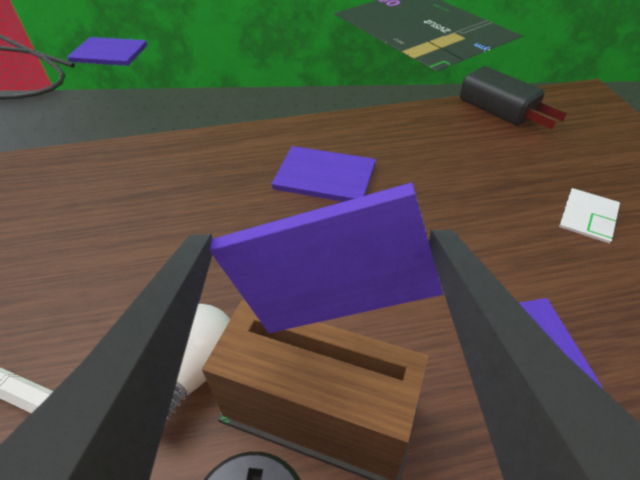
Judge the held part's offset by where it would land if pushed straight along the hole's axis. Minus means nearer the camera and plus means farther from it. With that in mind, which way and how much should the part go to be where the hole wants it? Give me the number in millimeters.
-1.0 mm
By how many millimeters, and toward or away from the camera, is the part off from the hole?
1.0 mm away from the camera.
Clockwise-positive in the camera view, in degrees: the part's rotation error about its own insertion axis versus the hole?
-21°
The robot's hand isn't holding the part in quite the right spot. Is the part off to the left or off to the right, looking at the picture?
It's off to the right.
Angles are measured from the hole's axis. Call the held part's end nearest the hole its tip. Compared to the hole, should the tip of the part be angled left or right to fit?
Left.
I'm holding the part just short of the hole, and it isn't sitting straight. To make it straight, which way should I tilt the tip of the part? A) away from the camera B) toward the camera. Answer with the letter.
A
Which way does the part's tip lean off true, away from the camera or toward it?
Toward
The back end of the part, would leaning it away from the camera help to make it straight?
No
